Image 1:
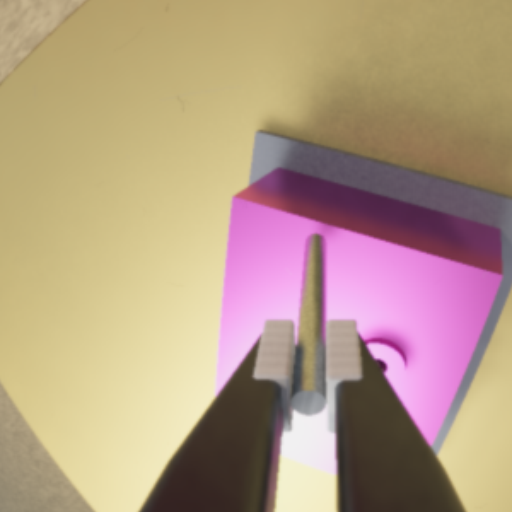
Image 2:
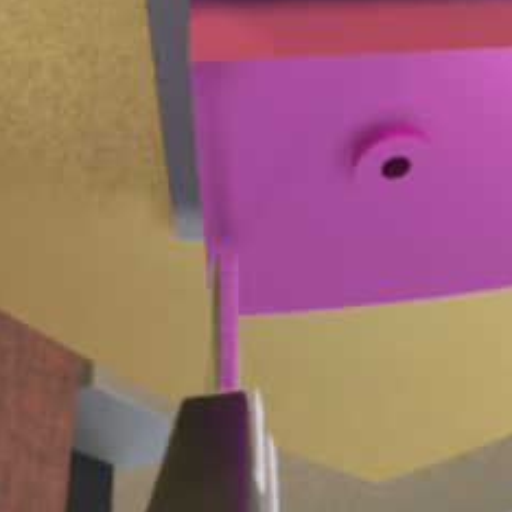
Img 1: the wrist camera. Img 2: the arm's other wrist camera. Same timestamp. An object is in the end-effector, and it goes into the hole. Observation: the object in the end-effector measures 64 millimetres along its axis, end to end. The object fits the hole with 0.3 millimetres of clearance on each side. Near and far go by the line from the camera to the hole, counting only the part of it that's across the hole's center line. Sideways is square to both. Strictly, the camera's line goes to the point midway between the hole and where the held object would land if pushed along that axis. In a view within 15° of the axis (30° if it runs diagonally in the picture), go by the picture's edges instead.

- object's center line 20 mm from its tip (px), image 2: (223, 321)
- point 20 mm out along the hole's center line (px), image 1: (361, 408)
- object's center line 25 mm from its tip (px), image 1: (313, 287)
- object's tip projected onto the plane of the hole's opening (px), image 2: (224, 259)

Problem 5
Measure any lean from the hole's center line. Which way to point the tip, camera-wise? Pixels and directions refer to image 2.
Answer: Toward the camera.

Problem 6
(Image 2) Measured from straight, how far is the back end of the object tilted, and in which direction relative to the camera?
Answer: 17.5°, toward the camera
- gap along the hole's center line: 1.0 mm
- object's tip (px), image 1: (315, 243)
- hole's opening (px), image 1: (377, 366)

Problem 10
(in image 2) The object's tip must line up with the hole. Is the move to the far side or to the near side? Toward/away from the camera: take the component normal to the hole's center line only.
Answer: near side
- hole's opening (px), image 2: (396, 167)
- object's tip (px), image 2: (225, 263)
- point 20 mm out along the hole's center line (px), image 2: (420, 244)
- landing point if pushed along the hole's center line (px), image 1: (316, 241)
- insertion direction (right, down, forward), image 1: [0.30, -0.31, 0.90]

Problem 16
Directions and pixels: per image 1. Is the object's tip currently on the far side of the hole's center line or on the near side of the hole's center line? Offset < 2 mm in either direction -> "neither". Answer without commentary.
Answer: near side

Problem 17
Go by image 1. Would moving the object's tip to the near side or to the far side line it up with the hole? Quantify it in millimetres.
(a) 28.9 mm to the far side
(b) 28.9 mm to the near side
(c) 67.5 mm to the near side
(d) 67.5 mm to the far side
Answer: a
